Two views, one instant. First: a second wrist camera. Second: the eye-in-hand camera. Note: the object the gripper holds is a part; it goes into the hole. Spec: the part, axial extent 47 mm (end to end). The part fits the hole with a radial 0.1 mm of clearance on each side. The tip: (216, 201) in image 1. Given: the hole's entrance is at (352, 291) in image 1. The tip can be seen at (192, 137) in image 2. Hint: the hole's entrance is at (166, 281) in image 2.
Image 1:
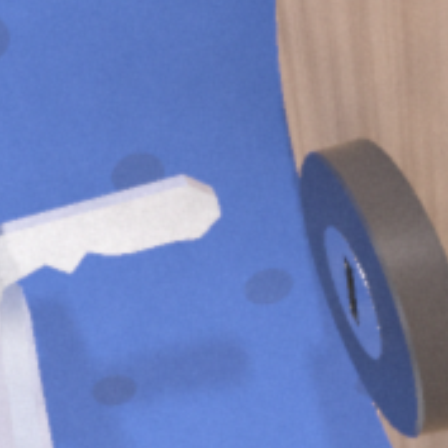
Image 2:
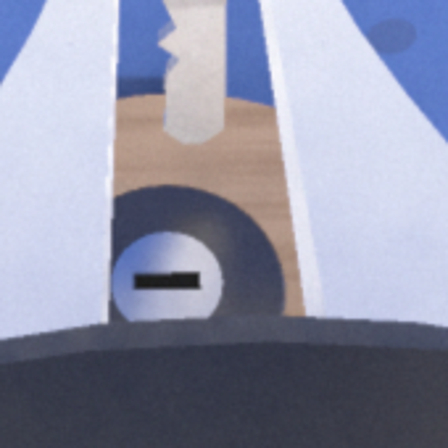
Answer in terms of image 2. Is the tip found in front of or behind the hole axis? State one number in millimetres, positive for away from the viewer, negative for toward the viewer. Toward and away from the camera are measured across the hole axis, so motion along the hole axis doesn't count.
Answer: 15.9
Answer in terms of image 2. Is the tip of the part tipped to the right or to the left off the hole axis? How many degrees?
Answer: left, 0.6°
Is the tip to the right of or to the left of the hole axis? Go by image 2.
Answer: right
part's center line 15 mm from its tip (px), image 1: (97, 232)
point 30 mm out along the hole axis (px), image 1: (84, 357)
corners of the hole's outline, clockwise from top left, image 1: (343, 253), (353, 269), (360, 328), (350, 312)
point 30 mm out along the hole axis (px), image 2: (157, 131)
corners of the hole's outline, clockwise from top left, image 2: (133, 272), (200, 272), (201, 289), (132, 290)
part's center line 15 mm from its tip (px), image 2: (191, 62)
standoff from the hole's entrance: 9.8 mm
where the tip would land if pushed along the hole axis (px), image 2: (193, 181)
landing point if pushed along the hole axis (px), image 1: (296, 179)
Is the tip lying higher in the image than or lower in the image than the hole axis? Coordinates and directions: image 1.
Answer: higher
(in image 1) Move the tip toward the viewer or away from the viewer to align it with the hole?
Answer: toward
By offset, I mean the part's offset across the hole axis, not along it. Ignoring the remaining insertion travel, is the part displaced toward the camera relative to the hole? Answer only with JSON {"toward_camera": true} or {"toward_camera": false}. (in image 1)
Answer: {"toward_camera": false}
